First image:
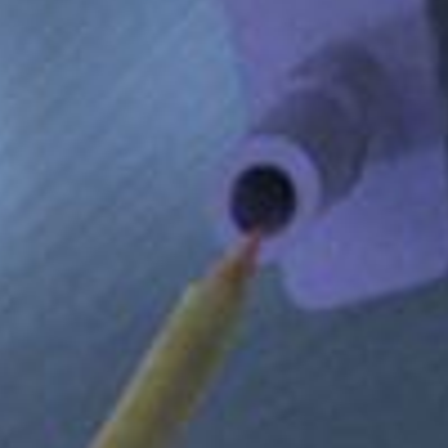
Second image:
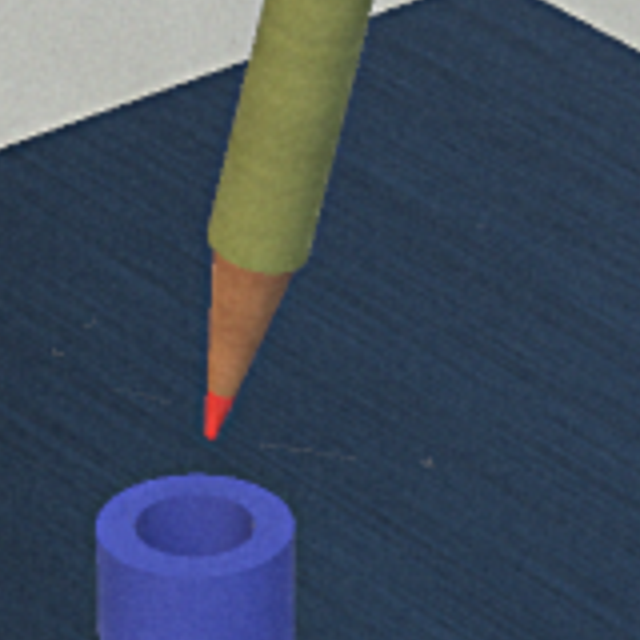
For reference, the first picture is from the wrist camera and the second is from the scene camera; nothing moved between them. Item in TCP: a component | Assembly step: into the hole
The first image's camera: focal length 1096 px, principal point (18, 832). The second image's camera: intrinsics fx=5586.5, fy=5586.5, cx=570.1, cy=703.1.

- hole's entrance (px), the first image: (262, 202)
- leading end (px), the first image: (260, 230)
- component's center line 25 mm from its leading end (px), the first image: (207, 320)
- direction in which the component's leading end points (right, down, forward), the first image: [0.42, -0.79, 0.44]
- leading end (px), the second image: (210, 435)
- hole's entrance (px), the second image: (195, 525)
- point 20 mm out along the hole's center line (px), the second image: (192, 346)
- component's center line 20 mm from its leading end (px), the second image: (252, 265)
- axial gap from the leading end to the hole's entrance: 9 mm
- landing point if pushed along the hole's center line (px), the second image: (211, 514)
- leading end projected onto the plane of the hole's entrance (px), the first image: (273, 213)
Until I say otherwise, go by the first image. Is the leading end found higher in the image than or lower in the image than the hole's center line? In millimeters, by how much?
1 mm lower
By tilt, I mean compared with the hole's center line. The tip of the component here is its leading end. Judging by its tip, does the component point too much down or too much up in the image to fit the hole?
up
